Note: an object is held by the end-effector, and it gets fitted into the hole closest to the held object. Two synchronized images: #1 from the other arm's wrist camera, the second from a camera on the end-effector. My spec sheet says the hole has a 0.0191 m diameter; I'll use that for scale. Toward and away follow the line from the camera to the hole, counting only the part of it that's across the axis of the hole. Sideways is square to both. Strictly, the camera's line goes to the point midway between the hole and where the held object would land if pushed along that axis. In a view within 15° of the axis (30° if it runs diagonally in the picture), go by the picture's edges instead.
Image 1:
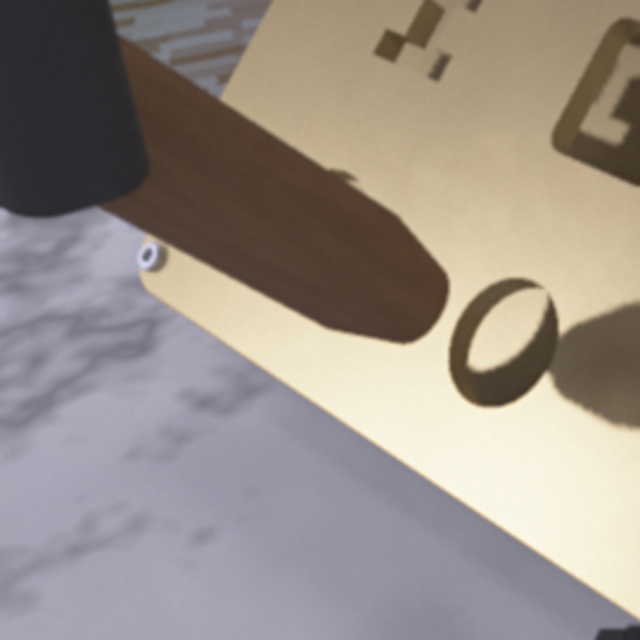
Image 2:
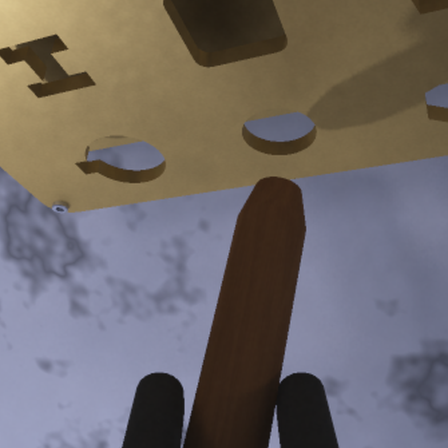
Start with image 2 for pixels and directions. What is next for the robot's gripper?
Swing the object's tail end 8° right, pivoting on its leading end. Then guide it straight in.
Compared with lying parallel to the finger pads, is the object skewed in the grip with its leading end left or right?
right
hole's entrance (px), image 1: (502, 342)
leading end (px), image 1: (417, 304)
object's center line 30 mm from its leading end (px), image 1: (221, 188)
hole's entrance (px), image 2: (279, 133)
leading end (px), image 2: (278, 190)
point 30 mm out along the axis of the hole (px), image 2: (276, 235)
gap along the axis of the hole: 17.2 mm
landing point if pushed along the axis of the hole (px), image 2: (280, 134)
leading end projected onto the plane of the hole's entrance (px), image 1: (500, 346)
